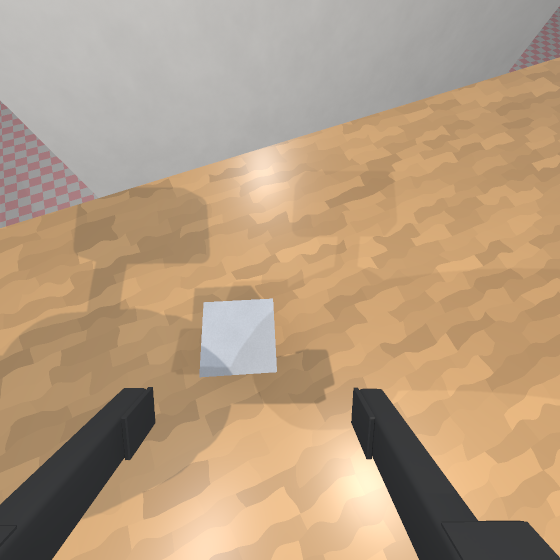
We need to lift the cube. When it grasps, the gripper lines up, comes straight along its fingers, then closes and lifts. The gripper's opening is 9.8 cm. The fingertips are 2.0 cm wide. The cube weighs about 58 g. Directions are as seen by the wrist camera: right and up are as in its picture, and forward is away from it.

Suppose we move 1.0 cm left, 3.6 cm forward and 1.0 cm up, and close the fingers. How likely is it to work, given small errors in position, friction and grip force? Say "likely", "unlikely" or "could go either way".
likely
